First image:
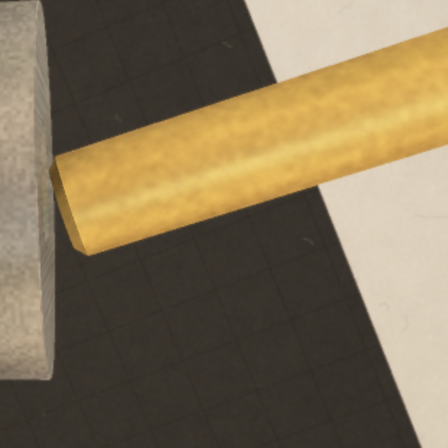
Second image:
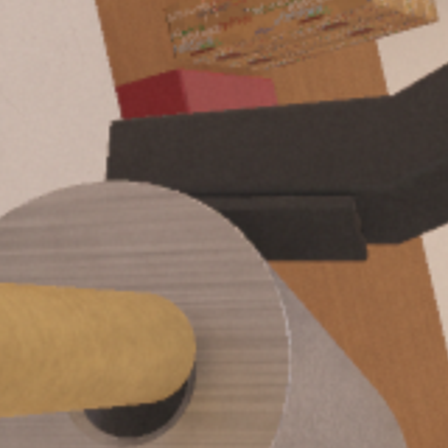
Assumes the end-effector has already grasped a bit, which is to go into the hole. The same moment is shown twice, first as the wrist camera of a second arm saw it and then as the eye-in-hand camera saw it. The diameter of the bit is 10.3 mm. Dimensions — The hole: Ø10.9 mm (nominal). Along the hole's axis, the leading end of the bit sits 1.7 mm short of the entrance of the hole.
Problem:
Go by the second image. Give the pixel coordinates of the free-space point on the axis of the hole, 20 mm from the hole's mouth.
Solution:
(47, 316)
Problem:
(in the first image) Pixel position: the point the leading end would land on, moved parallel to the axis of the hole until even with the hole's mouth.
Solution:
(44, 209)
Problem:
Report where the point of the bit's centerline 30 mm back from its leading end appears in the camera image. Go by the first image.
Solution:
(370, 110)
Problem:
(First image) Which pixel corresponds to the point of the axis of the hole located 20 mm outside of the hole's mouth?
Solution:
(251, 178)
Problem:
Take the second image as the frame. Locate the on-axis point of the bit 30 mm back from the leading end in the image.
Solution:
(22, 349)
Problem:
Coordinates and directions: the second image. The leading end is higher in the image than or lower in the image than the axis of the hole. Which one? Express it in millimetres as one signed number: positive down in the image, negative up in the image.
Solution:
-2.3
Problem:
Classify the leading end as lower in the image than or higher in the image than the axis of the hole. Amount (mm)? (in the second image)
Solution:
Higher, 2.3 mm
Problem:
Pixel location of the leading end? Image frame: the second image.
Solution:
(145, 347)
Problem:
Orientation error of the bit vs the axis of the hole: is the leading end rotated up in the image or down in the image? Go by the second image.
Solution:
Up
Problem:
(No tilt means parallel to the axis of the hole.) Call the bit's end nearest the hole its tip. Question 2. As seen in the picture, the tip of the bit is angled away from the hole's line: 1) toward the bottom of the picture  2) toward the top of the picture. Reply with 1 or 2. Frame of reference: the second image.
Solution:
2
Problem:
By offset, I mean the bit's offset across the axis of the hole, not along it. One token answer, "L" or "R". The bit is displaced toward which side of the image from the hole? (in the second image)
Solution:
R
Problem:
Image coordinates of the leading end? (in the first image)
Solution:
(61, 209)
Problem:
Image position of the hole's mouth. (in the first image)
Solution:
(45, 183)
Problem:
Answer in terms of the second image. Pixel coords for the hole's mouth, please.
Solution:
(127, 379)
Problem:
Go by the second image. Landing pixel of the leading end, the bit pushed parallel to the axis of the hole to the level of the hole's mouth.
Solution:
(150, 352)
